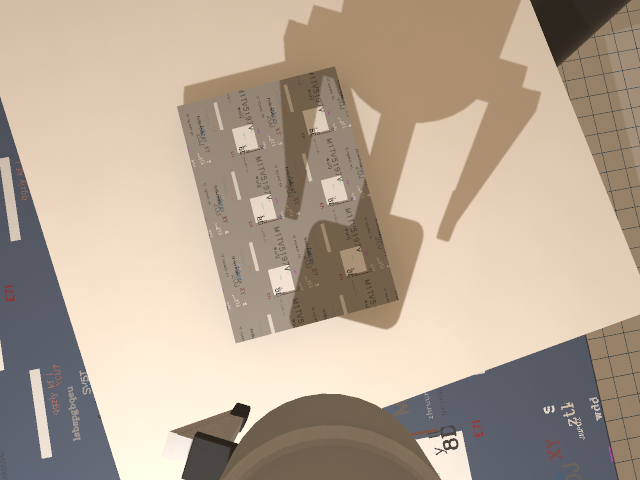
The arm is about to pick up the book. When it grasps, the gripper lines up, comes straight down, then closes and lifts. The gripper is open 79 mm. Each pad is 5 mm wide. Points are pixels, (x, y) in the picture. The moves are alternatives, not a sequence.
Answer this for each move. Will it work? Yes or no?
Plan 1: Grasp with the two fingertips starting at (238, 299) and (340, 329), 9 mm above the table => No
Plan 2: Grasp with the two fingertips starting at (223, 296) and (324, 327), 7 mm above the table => No
